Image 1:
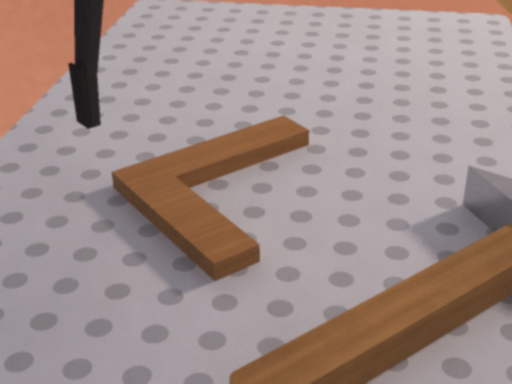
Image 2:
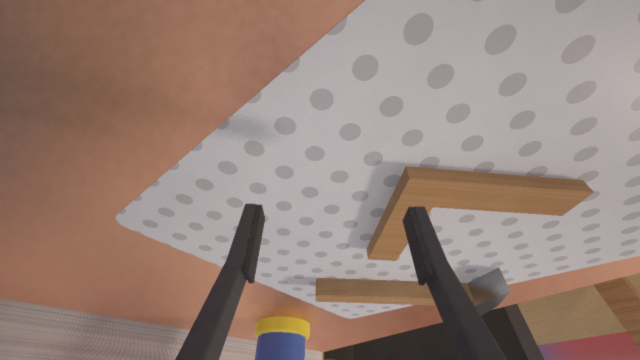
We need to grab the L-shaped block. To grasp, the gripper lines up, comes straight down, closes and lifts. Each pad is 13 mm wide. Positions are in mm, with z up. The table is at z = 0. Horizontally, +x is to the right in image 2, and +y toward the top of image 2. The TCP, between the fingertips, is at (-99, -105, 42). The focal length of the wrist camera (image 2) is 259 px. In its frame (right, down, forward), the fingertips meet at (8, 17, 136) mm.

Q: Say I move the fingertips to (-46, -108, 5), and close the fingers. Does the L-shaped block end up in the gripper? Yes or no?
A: No
